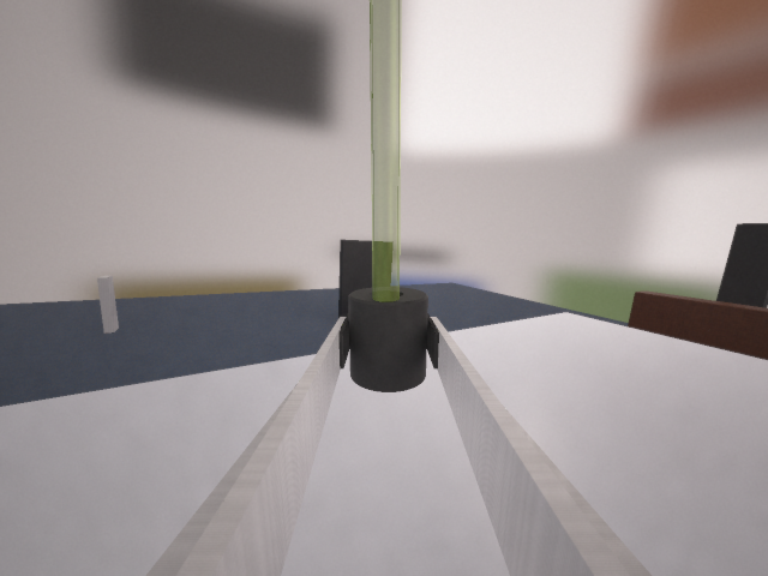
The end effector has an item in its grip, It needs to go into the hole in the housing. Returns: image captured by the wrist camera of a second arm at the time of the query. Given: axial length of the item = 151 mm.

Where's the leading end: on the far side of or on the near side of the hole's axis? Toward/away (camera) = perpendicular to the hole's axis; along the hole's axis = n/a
near side
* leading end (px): (386,298)
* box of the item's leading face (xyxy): [372, 295, 399, 301]
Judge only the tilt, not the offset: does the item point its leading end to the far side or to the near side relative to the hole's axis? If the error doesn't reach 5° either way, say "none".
none
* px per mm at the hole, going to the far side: 0.5
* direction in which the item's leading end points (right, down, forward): [0.00, 0.98, 0.19]
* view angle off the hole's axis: 78.3°
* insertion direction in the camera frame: [0.00, 0.98, 0.18]
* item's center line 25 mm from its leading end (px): (386,235)
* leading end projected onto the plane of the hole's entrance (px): (386,299)
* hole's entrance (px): (386,293)
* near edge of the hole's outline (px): (386,297)
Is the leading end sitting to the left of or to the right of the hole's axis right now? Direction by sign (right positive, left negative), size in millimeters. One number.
-0.2
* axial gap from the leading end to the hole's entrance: 0.2 mm
